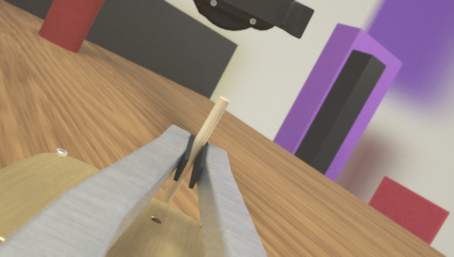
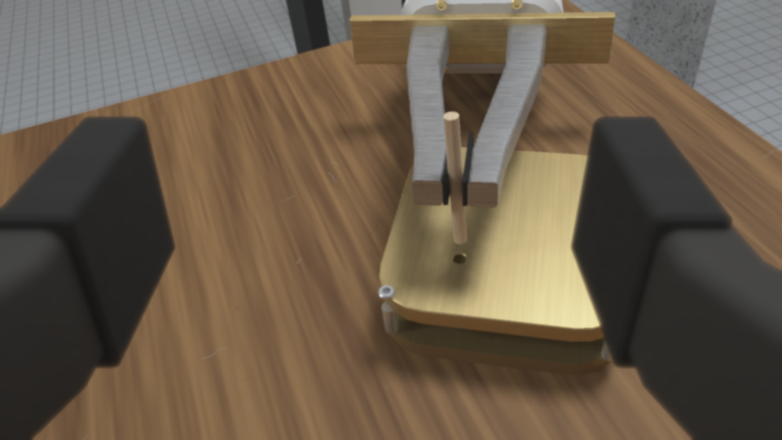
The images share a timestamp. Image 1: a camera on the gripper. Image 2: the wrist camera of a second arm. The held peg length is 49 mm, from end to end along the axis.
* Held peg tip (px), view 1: (165, 199)
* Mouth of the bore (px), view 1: (156, 220)
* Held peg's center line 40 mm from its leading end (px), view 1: (213, 118)
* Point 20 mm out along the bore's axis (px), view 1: (178, 178)
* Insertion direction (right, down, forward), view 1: [-0.47, 0.88, 0.11]
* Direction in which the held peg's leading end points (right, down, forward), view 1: [-0.51, 0.85, 0.16]
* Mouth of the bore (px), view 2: (459, 258)
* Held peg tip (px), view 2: (460, 239)
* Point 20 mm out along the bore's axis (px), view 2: (458, 217)
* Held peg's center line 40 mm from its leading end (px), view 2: (453, 141)
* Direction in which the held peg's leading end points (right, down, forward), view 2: [0.12, 0.76, 0.64]
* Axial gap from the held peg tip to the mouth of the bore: 9.7 mm
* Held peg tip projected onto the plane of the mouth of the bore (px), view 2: (461, 258)
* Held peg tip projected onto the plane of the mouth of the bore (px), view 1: (155, 219)

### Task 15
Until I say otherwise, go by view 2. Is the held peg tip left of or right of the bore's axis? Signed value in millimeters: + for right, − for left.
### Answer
0.5

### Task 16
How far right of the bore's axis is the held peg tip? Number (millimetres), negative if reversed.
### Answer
0.5

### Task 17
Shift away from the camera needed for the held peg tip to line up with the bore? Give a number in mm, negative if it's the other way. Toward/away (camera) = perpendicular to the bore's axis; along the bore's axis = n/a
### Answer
0.2

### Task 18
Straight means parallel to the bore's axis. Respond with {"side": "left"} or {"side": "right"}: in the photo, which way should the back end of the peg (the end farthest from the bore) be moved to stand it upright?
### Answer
{"side": "right"}

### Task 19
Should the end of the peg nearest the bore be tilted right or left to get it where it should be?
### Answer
left

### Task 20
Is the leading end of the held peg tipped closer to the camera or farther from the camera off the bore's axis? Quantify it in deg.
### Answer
Closer, 4 deg

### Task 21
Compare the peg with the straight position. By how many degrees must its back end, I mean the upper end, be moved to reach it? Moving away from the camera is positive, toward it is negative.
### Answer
-4°
